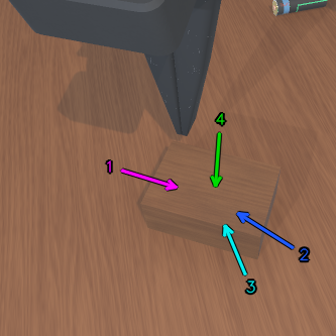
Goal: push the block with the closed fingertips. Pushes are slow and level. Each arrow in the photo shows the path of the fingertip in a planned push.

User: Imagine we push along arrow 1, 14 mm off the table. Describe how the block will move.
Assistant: It slides along with almost no turn.
